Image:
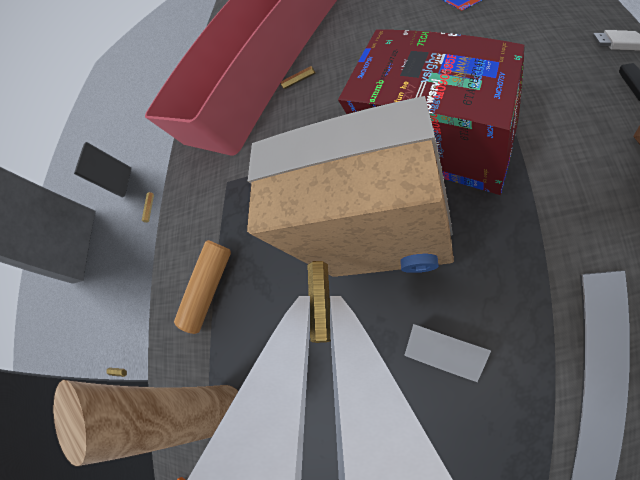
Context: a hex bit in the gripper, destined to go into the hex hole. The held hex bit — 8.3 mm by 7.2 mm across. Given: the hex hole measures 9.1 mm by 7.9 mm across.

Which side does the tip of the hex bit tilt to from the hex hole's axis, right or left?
Left

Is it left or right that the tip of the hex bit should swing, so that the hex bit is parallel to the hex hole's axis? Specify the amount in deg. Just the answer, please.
3 deg right

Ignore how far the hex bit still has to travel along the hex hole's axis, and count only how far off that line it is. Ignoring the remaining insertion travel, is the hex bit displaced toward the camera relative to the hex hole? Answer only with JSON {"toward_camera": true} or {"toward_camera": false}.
{"toward_camera": true}

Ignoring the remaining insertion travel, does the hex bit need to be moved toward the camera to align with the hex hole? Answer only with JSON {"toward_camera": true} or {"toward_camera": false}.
{"toward_camera": false}

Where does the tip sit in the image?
[317, 263]

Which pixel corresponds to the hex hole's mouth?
[419, 268]

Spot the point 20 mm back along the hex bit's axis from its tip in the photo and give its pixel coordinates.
[319, 311]

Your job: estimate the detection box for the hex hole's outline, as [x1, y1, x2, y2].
[410, 265, 429, 270]

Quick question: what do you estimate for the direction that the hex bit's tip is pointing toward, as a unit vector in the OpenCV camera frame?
[-0.05, -0.91, 0.41]

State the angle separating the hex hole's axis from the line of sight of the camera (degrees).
77

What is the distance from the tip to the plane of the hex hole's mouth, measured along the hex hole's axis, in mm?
0.5

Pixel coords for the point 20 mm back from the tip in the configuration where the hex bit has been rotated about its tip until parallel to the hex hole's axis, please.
[317, 312]

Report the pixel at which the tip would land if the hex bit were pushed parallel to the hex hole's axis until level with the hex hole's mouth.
[317, 262]
